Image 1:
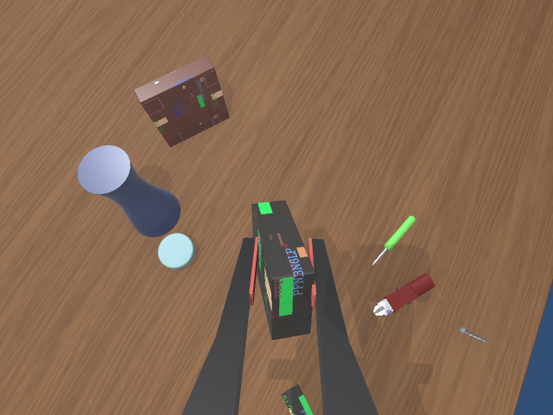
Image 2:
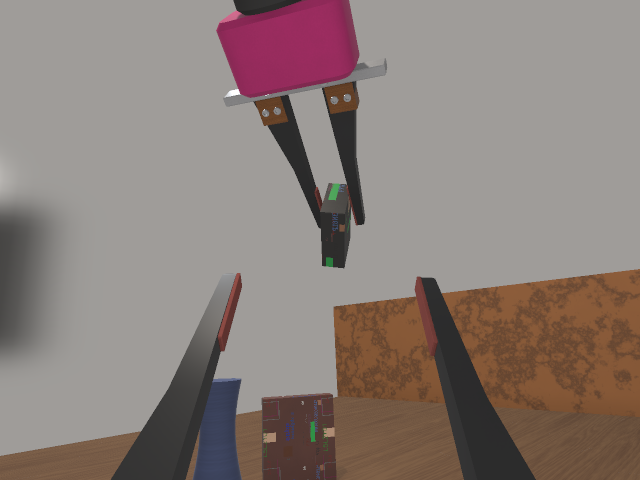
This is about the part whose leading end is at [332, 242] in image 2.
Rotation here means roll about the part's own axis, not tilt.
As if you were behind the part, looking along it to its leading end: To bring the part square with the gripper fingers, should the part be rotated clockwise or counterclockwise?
clockwise
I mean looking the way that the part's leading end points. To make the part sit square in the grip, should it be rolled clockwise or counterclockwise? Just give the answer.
clockwise
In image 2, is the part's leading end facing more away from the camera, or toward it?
toward
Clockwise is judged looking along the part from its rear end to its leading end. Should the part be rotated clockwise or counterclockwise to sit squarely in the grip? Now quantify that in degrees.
13.1 deg clockwise
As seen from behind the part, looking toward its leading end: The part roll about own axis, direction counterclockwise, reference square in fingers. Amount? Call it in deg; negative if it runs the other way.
13.1
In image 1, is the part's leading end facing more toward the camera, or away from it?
away
